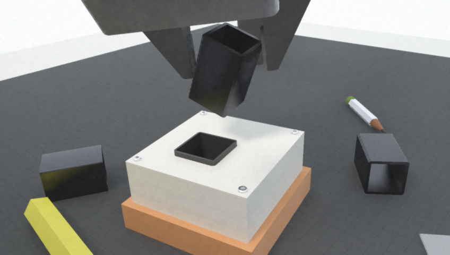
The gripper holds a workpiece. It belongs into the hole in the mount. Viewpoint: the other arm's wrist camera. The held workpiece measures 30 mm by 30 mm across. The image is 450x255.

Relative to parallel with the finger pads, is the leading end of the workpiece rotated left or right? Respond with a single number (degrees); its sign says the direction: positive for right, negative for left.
-22.3

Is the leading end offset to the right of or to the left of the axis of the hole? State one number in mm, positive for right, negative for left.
9.3

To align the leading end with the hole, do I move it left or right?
left

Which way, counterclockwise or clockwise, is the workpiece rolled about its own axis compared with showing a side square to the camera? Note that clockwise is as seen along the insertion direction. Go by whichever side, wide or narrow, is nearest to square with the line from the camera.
clockwise

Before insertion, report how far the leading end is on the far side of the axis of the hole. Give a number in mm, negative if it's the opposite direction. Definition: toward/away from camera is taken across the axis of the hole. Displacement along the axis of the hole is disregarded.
12.8

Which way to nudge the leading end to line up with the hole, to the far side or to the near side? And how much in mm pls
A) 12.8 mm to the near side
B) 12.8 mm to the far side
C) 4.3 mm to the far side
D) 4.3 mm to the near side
A

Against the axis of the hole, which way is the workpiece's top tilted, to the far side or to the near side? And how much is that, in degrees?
near side, 15.3 deg

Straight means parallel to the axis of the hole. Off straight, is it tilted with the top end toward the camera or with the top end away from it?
Top toward

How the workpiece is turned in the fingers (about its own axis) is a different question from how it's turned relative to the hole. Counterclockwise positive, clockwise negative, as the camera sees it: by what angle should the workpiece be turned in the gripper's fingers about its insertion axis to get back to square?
28.0°

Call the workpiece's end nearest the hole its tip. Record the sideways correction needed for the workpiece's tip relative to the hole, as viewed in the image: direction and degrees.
Right, 15.0°

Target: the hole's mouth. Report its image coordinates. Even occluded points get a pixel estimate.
x=205, y=145

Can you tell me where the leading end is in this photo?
x=216, y=98

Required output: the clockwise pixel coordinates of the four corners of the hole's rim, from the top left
x=175, y=150, x=199, y=132, x=235, y=140, x=213, y=160

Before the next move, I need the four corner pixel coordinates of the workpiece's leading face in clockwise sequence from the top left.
x=186, y=97, x=210, y=80, x=245, y=99, x=223, y=118

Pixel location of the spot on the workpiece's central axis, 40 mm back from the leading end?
x=231, y=48

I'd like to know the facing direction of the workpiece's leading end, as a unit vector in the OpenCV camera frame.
[-0.24, 0.74, 0.63]

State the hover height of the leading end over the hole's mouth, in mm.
29.4 mm

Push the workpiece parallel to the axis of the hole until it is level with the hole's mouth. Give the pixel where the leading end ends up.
x=218, y=136
